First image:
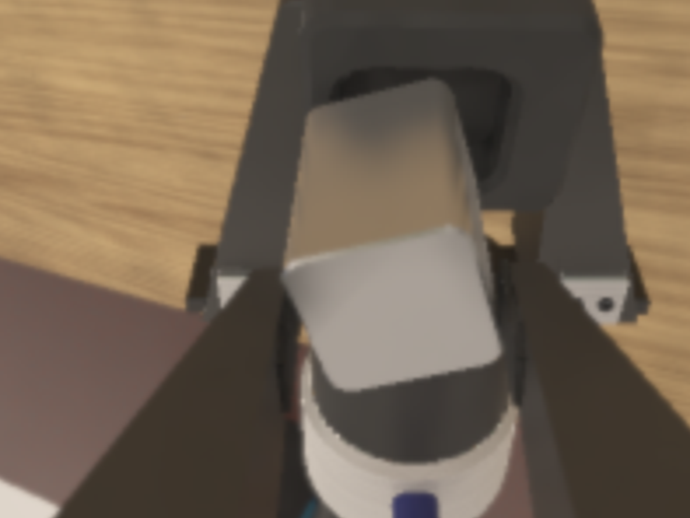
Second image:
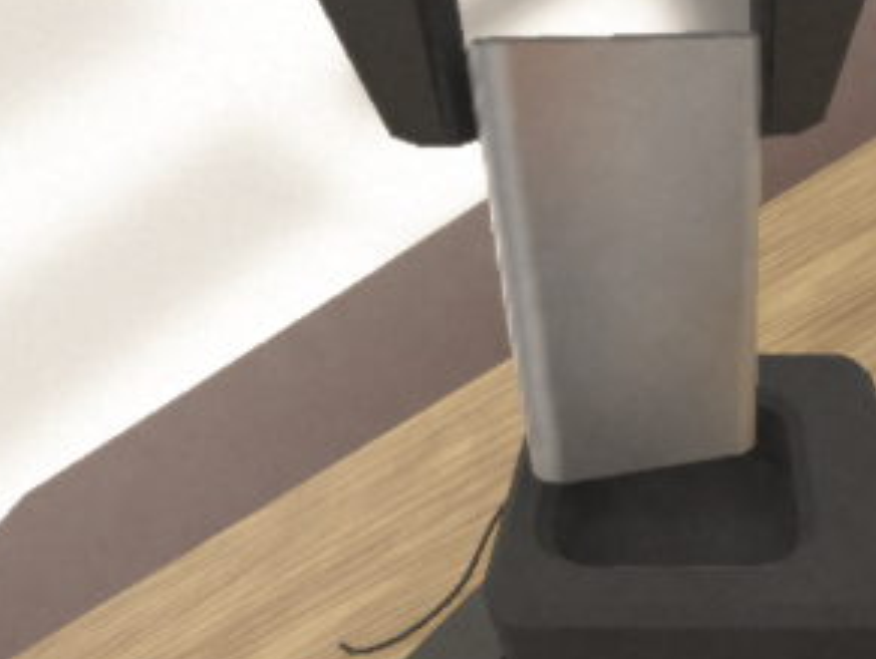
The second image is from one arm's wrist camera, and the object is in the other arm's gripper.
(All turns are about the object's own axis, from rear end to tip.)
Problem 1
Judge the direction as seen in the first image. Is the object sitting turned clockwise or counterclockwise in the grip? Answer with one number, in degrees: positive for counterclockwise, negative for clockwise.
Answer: 14

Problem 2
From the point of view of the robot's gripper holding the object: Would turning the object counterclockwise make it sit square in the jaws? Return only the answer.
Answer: no

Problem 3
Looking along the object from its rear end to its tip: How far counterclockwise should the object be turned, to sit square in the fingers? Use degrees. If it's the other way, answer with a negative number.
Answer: -14

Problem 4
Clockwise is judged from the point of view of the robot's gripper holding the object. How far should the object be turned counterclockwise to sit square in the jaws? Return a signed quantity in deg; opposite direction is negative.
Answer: -14
